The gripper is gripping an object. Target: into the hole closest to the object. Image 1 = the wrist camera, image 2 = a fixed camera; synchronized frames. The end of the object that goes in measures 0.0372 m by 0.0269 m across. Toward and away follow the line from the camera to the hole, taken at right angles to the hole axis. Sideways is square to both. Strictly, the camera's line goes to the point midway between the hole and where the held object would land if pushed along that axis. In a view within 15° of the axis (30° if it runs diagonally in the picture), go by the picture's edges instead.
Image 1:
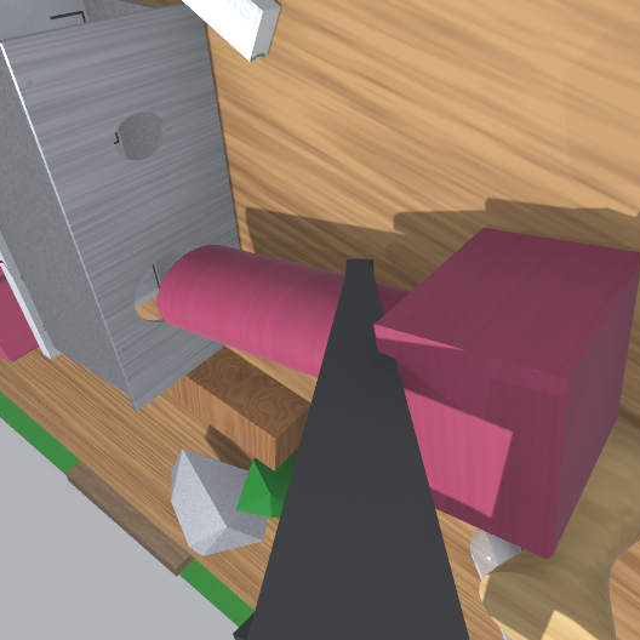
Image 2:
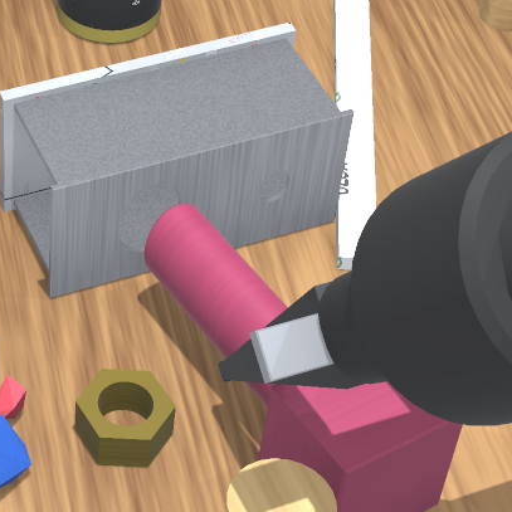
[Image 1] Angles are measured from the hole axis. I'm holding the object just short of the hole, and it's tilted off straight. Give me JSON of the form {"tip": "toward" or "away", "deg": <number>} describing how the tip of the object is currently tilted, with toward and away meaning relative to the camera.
{"tip": "away", "deg": 8}
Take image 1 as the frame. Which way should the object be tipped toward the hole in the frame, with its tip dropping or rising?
rising
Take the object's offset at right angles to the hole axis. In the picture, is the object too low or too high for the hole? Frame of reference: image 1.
It's too high in the picture.
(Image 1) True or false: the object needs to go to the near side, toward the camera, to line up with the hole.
False
